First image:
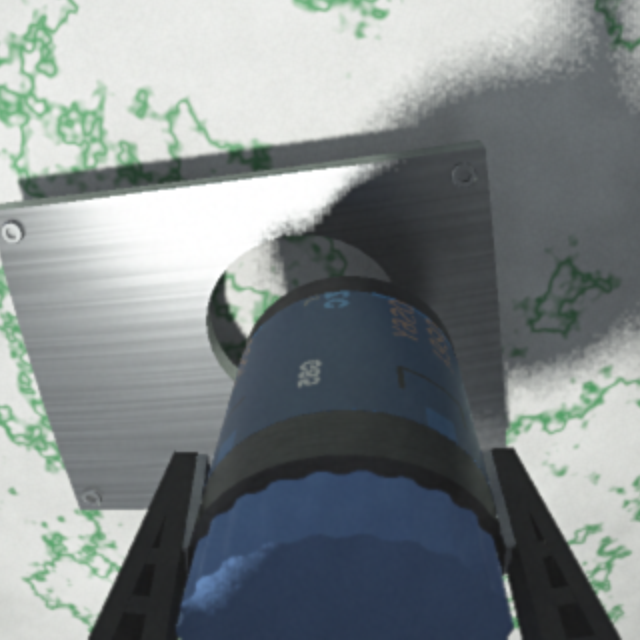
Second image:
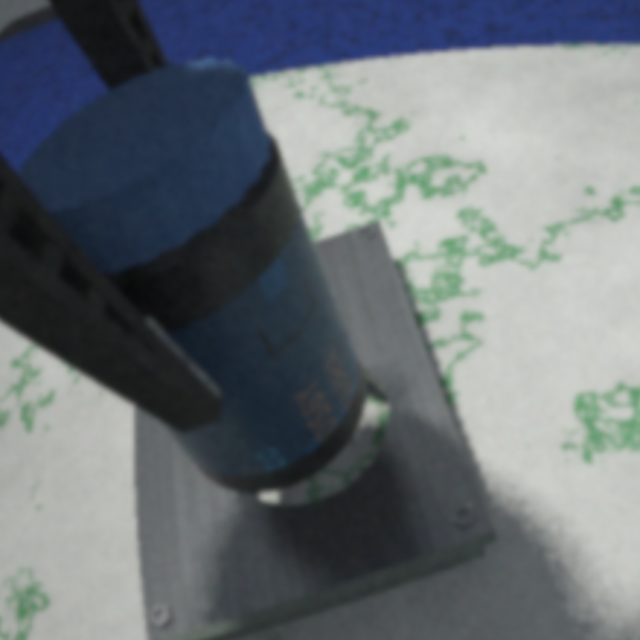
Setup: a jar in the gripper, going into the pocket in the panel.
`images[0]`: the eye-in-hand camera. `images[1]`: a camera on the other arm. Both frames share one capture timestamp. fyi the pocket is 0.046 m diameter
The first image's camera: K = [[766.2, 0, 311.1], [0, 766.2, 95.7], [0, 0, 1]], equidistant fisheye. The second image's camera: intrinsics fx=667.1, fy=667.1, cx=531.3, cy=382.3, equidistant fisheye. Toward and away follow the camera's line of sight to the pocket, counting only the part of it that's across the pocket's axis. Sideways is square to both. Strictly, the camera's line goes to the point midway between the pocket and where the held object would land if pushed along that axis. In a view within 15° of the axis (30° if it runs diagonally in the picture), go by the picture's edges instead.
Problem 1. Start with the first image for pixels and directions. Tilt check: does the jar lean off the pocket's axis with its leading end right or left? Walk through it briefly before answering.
Leading end at [348, 368]
50 mm back along its center line: [347, 524]
If it were straight, that would be at [356, 525]
The difference has a component of 9.5 px left
At about 6.64 px/mm, that's 9.5 / 6.64 = 1.4 mm
Its tail end leans asin(1.4 / 50) = 2° that way, so its leading end points right
Final answer: Right

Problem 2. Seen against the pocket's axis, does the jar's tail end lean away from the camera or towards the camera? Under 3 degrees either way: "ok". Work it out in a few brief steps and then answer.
If it were straight, the jar would be seen about 30° from end-on
It's seen about 29° from end-on
Its tail end leans 30 - 29 = 1° towards the camera, so its leading end points away from the camera
Final answer: ok

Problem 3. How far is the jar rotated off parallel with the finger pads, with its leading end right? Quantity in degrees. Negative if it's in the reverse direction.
3
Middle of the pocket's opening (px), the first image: [304, 326]
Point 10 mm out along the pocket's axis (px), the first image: [303, 346]
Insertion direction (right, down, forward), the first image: [0.02, -0.16, 0.99]
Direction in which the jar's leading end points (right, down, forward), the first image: [0.05, -0.16, 0.99]
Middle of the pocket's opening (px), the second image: [303, 424]
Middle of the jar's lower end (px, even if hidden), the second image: [276, 412]
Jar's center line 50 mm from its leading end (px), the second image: [183, 247]
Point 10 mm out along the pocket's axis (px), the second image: [290, 403]
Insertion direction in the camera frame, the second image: [0.05, 0.58, 0.81]
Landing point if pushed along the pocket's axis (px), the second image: [305, 456]
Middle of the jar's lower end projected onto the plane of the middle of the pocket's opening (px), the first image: [346, 326]
